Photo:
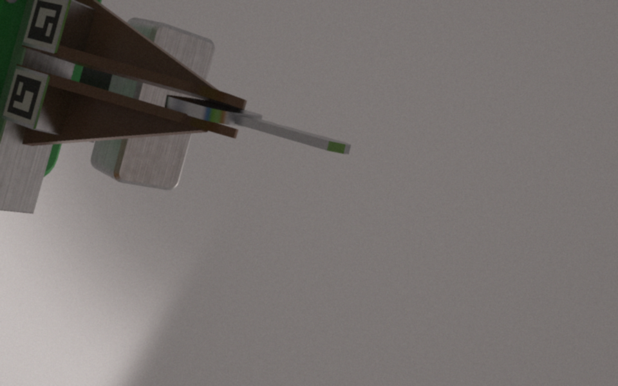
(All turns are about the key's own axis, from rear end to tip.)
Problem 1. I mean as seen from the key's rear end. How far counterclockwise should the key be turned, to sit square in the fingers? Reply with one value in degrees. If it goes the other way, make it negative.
7.4

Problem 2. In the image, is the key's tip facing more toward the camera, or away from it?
Toward
